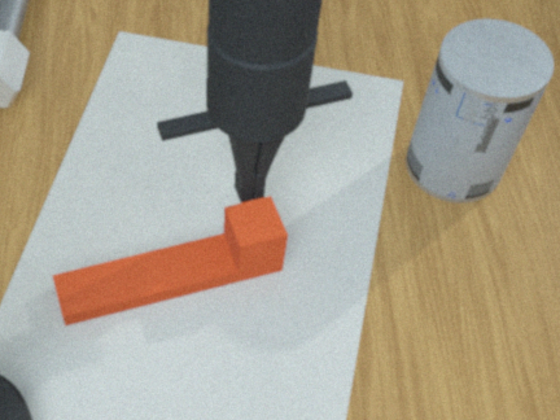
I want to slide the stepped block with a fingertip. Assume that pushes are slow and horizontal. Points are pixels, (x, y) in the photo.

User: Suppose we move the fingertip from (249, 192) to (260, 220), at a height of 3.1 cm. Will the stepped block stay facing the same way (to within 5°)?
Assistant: No.
